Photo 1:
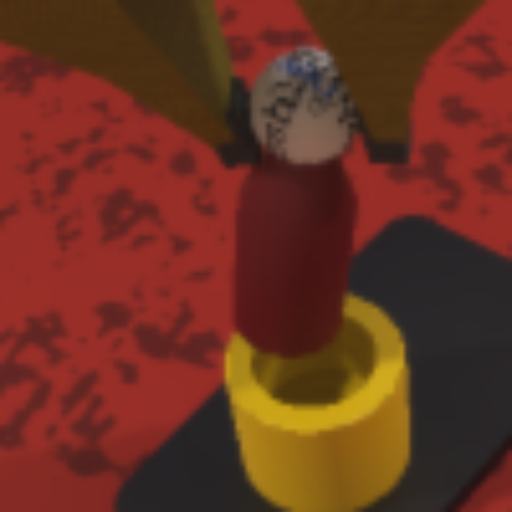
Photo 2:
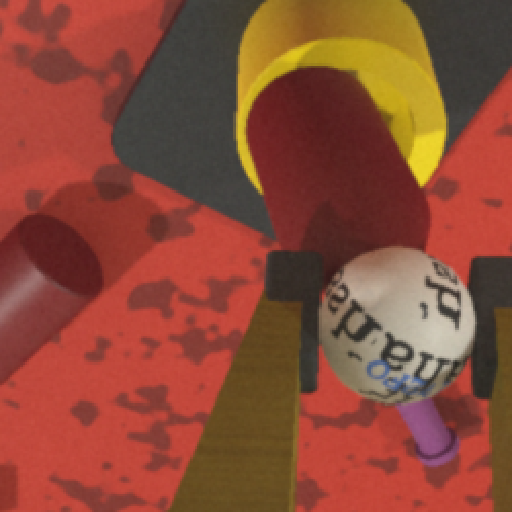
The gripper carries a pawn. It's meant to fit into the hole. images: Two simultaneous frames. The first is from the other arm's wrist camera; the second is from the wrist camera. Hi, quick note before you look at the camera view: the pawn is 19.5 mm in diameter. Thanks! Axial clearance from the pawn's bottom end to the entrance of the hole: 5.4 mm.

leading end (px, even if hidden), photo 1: [287, 316]
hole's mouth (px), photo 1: [314, 357]
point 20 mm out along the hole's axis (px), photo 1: [304, 281]
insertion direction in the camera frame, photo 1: [-0.03, 0.54, 0.84]
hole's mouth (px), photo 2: [341, 135]
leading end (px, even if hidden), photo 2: [310, 125]
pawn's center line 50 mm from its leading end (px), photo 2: [396, 326]
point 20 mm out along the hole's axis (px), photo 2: [350, 203]
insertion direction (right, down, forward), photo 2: [-0.02, -0.52, 0.85]
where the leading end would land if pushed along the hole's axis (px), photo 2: [309, 108]
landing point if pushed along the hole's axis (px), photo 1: [290, 336]
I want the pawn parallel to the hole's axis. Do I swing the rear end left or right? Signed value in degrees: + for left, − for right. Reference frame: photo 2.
9
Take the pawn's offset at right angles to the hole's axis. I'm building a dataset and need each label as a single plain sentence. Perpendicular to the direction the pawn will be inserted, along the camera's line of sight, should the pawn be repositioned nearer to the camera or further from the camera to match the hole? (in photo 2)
It should be repositioned further from the camera.
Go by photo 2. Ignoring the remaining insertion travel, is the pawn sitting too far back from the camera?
No.
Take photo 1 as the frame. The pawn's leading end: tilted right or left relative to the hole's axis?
left
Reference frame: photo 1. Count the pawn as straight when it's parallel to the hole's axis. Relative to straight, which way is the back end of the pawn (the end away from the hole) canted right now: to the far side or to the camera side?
Camera side
